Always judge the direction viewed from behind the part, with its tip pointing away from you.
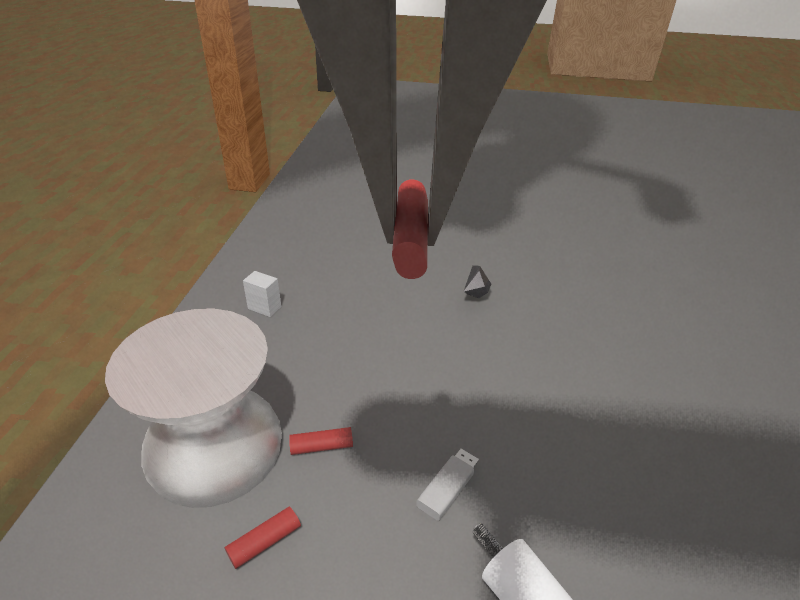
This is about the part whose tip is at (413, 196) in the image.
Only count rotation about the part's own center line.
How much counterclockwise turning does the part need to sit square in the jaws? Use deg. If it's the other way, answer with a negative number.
-15
